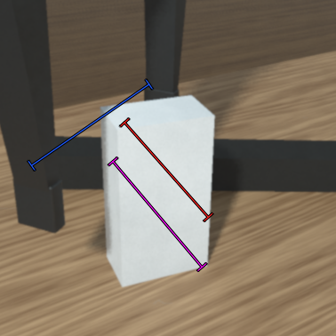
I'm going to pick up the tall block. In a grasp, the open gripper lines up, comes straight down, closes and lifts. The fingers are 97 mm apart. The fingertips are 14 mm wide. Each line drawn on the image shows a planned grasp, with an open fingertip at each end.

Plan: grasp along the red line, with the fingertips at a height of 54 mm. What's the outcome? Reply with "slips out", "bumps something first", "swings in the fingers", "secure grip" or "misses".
secure grip
